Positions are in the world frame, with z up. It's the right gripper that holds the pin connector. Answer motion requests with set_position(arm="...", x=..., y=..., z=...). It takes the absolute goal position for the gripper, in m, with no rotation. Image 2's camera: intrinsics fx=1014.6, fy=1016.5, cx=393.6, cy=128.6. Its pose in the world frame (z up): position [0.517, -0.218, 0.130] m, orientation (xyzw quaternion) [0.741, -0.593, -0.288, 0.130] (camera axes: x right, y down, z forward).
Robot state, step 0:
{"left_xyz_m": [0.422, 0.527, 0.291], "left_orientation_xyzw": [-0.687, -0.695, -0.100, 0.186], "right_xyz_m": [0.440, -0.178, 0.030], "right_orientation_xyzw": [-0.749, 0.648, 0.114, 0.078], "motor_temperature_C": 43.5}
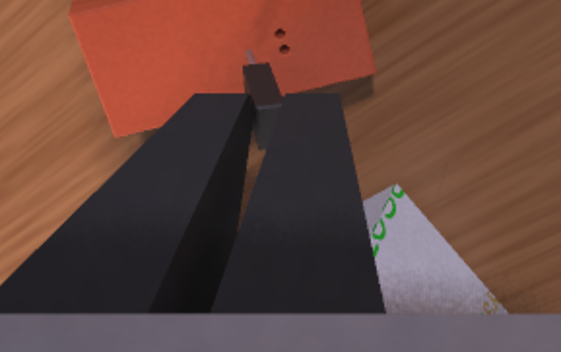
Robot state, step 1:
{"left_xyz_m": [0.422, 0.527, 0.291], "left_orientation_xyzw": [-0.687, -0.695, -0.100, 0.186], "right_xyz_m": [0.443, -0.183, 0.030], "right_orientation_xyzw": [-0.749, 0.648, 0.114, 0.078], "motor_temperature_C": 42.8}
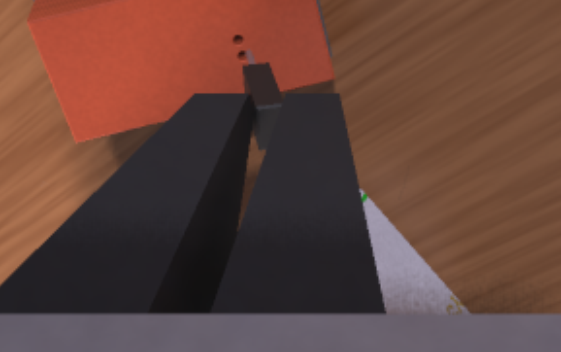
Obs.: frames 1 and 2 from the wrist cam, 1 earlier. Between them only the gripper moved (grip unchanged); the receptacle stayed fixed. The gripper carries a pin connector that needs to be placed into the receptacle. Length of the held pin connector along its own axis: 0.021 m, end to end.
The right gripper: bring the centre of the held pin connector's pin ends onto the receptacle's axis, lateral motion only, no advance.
set_position(arm="right", x=0.443, y=-0.182, z=0.030)
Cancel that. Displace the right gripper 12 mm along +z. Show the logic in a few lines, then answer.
Now at [0.443, -0.183, 0.030]
Move by [0.000, 0.000, 0.012]
x: 0.443 + 0.000 = 0.443
y: -0.183 + 0.000 = -0.183
z: 0.030 + 0.012 = 0.042
Answer: set_position(arm="right", x=0.443, y=-0.183, z=0.042)
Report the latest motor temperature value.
42.8 C
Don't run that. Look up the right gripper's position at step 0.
[0.440, -0.178, 0.030]
